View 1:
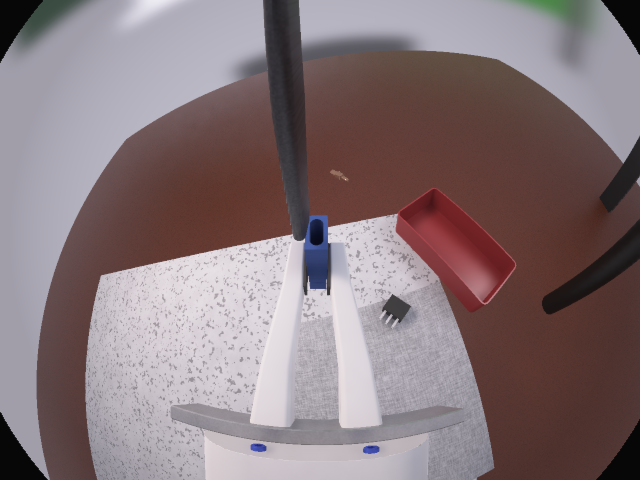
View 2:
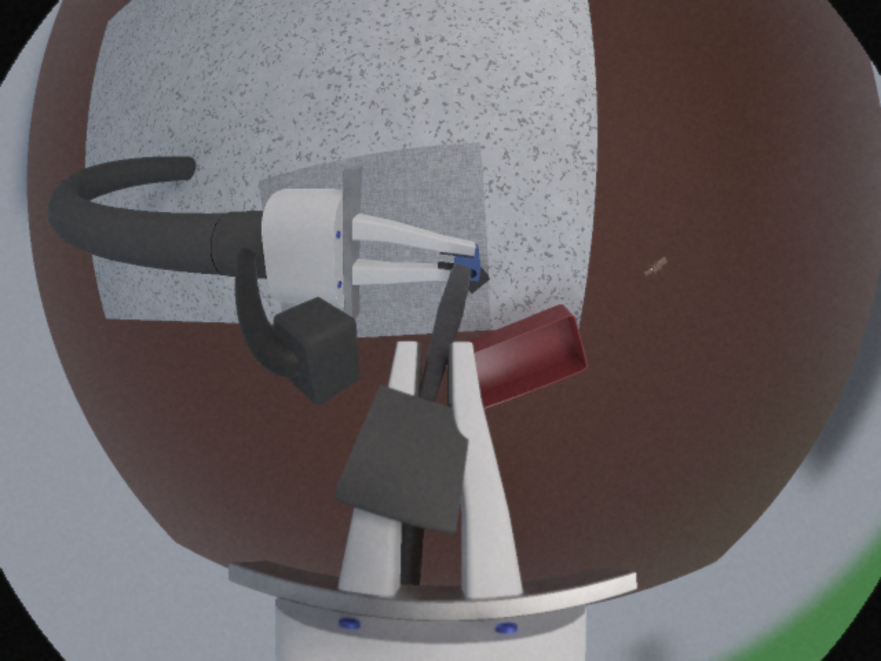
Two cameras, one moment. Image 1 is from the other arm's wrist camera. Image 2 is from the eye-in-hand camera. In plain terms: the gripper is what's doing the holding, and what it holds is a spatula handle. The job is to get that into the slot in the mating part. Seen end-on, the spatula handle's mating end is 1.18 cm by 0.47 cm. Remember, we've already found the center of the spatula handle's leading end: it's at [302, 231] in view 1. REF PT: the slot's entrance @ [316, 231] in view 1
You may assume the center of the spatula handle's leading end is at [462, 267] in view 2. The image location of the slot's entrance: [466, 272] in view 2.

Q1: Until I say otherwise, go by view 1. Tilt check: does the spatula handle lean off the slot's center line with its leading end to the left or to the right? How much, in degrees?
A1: 1° left
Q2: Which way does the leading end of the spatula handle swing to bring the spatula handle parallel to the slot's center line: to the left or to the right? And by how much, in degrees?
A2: 1° right
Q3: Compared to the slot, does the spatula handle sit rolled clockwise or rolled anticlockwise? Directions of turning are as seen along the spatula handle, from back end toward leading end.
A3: Clockwise
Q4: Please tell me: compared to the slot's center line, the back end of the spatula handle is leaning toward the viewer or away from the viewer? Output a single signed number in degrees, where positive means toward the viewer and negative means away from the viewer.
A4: 5
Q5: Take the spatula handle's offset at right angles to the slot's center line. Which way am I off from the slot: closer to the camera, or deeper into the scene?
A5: Closer to the camera.
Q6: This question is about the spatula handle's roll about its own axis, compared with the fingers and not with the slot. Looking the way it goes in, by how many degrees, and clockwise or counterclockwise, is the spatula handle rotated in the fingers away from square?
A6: It's rotated 15° clockwise away from square.
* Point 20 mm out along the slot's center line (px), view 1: [315, 199]
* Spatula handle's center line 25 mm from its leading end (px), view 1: [297, 191]
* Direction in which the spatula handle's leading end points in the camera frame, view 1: [-0.02, 0.45, 0.89]
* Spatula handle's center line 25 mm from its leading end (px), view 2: [457, 285]
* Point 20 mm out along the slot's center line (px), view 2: [466, 286]
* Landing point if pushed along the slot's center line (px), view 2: [462, 264]
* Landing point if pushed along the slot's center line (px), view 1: [303, 238]
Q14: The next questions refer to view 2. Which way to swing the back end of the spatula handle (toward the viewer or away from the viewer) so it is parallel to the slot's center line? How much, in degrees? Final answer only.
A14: 1° toward
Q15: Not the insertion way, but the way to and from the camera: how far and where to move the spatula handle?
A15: 6 mm farther from the camera
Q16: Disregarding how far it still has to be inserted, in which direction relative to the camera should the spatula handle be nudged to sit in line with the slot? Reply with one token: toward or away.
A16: away
